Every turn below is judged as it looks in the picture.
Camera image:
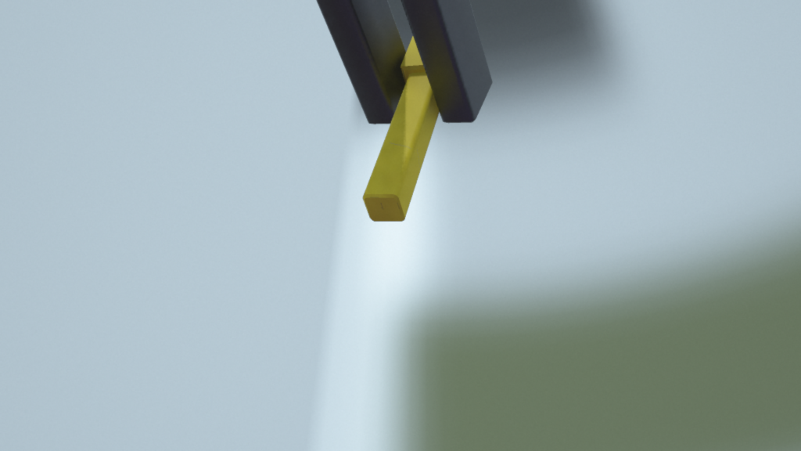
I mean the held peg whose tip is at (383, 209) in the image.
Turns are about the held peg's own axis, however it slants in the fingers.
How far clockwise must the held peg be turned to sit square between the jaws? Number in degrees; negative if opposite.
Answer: -4.2
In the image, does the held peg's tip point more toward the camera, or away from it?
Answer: Toward
